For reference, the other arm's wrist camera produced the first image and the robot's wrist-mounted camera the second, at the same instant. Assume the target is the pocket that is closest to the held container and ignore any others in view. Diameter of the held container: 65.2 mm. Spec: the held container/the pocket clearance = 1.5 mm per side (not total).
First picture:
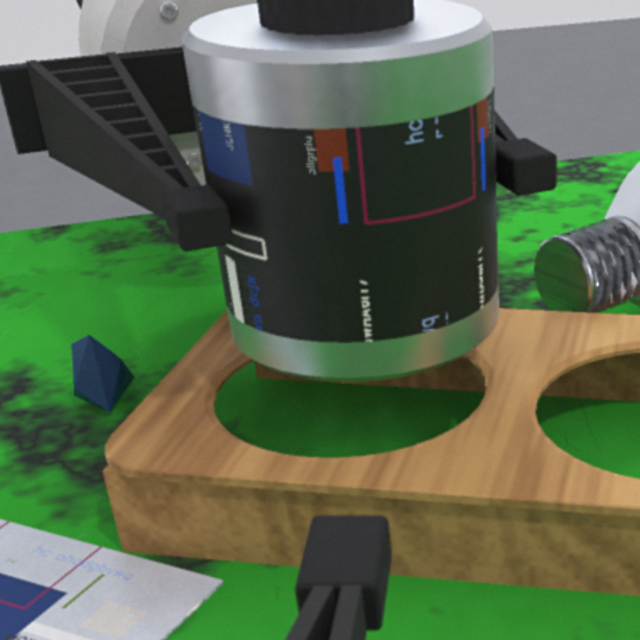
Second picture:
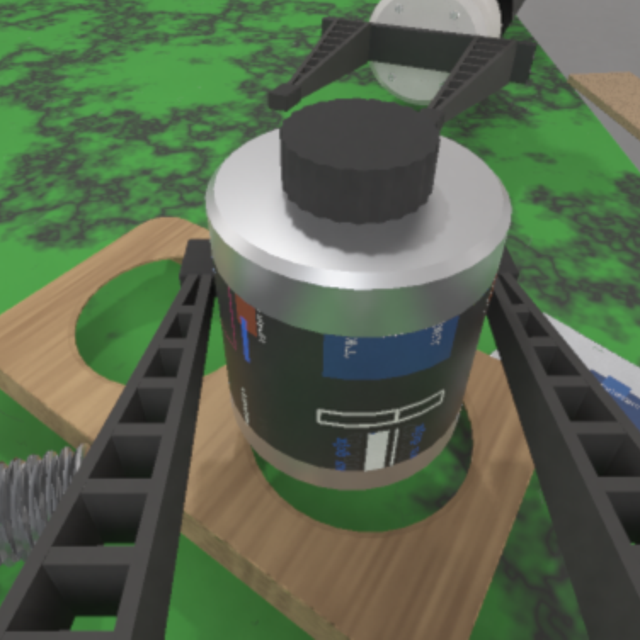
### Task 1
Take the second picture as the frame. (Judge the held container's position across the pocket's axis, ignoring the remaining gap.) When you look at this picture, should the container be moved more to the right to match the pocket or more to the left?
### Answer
right

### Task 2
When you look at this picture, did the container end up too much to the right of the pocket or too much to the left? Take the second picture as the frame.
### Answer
left
